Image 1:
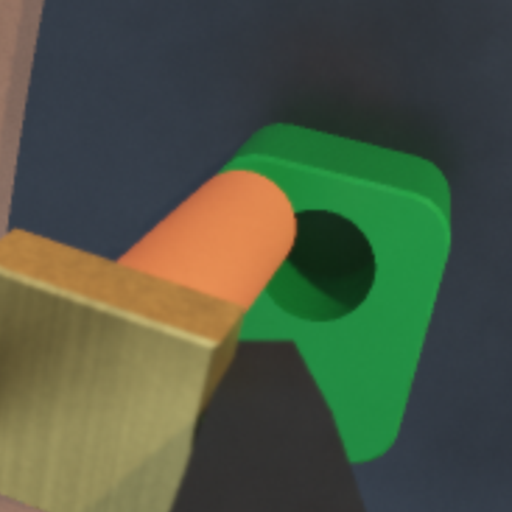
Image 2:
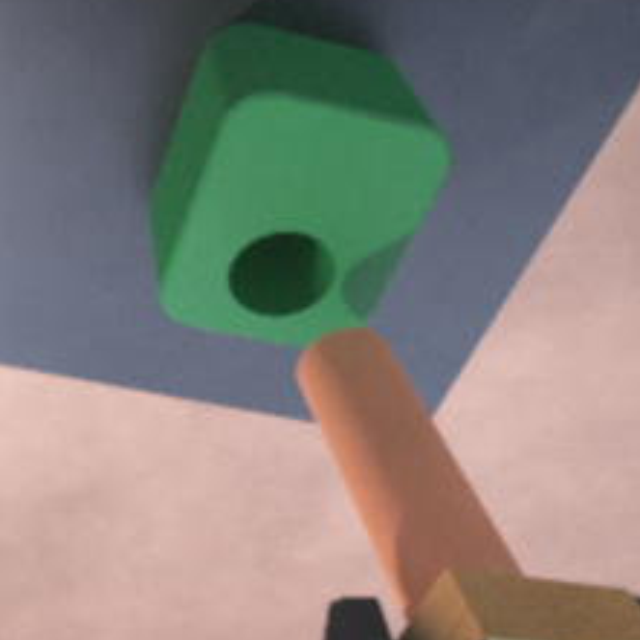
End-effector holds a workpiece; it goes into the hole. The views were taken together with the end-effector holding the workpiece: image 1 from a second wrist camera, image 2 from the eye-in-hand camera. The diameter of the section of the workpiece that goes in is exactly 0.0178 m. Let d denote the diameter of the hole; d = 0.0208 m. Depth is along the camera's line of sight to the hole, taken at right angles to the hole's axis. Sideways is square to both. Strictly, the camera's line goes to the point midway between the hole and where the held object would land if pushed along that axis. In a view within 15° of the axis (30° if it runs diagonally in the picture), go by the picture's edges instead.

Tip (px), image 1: x=242, y=223
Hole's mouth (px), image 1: x=316, y=266
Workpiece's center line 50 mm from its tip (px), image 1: x=130, y=347
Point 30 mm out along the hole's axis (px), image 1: x=294, y=327
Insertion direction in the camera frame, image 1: [0.00, -0.34, 0.94]
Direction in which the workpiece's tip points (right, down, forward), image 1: [0.10, -0.37, 0.92]
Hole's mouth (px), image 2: x=281, y=275
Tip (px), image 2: x=343, y=364
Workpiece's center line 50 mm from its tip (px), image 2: x=462, y=594
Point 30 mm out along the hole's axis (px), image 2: x=315, y=385
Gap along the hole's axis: 12.9 mm
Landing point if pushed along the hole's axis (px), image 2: x=327, y=320
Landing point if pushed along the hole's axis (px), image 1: x=255, y=203
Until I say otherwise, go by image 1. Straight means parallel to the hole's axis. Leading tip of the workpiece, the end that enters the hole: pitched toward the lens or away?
Toward the lens
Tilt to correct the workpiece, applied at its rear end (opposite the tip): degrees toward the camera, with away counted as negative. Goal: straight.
4°
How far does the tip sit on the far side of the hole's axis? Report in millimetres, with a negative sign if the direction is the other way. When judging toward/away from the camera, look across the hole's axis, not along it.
-5.1
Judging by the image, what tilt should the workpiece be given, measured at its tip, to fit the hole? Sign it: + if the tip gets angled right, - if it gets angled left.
-4°
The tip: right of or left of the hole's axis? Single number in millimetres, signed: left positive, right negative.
14.5
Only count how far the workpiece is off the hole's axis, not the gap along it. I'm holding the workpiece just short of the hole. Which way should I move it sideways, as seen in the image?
Right.
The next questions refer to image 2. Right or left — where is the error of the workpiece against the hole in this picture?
Right
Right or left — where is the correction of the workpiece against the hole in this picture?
Left
